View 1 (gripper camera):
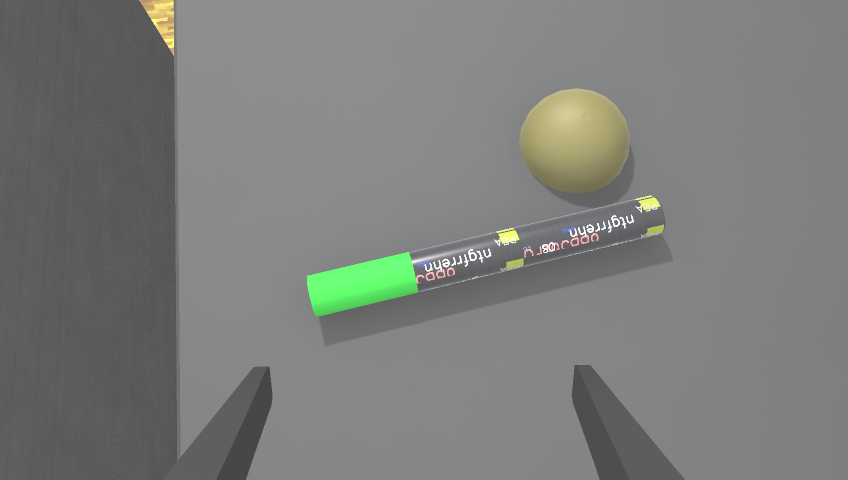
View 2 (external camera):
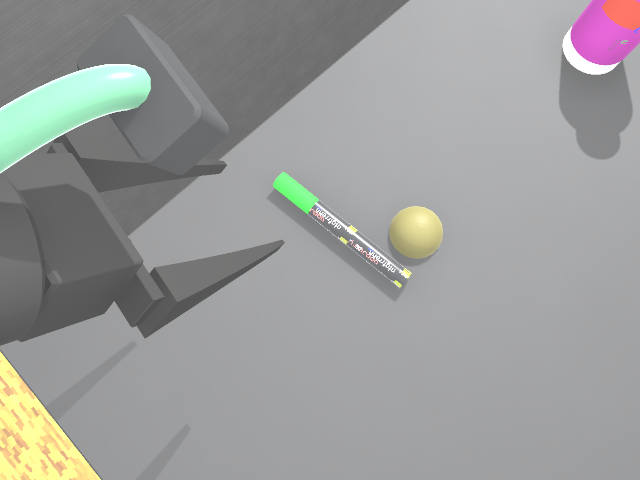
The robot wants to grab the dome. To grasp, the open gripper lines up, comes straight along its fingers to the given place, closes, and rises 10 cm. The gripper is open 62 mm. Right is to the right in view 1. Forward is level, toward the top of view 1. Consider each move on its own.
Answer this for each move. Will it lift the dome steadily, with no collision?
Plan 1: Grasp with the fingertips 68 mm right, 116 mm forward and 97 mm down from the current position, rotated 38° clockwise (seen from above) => No
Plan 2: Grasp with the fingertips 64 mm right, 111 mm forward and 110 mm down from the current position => Yes
